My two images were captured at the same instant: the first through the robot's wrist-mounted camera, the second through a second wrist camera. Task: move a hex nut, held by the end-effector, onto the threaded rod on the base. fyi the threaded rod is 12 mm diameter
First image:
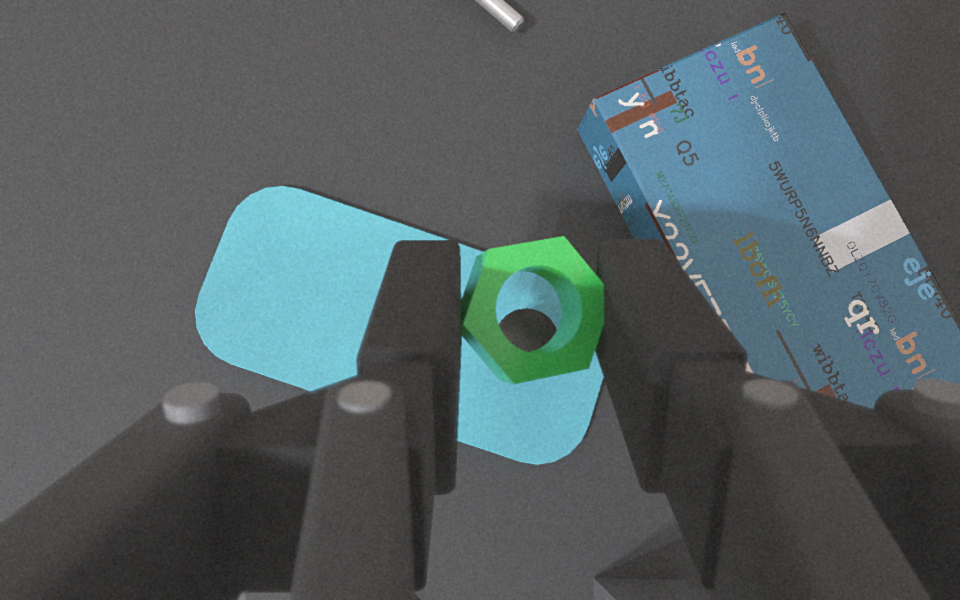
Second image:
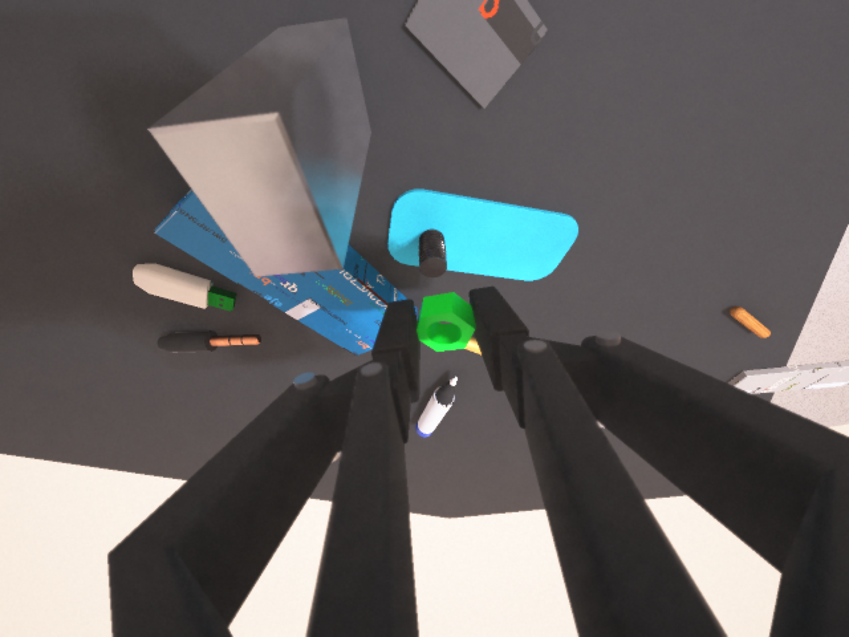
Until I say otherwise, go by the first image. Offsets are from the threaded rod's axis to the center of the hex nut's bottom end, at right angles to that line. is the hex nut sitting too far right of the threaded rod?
no
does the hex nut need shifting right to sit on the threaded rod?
yes
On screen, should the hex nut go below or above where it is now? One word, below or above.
below
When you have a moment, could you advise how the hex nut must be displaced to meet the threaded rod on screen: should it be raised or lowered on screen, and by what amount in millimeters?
Lowered, 2.0 mm
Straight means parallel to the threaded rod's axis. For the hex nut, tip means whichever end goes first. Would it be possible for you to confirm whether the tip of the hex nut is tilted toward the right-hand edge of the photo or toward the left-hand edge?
It is tilted toward the left-hand edge.
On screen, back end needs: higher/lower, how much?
Higher, 5.7°
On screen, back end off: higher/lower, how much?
Lower, 5.7°
